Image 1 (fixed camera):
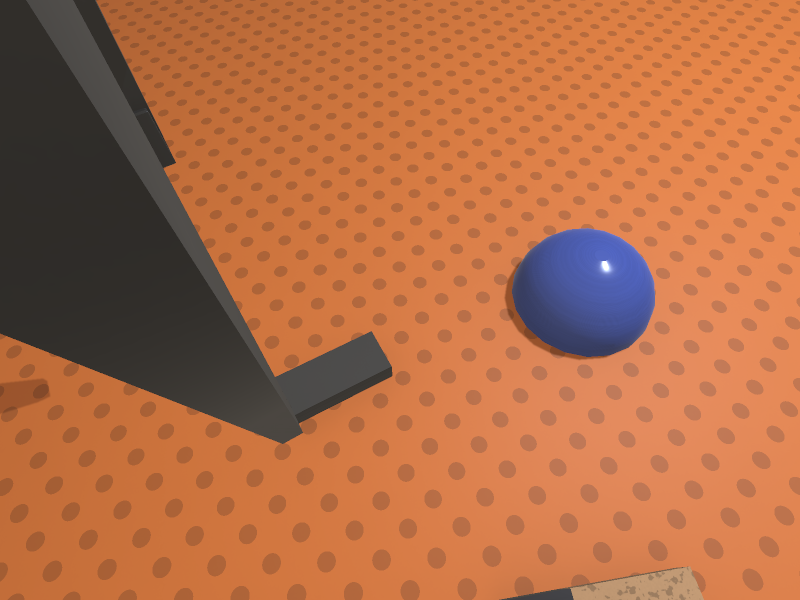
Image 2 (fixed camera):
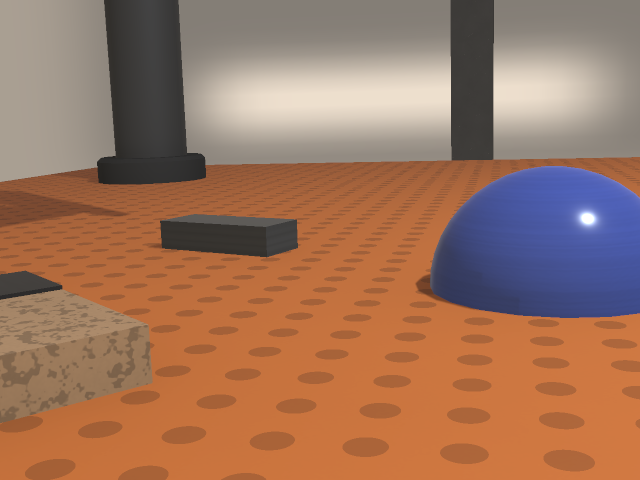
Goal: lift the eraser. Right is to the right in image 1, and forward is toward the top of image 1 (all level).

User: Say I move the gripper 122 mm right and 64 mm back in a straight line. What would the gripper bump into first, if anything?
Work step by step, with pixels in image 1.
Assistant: Path of the gripper's tip: [215, 266] to [777, 529]
Height above the table: 109 mm to 109 mm
Nothing is in the way.
Answer: Nothing
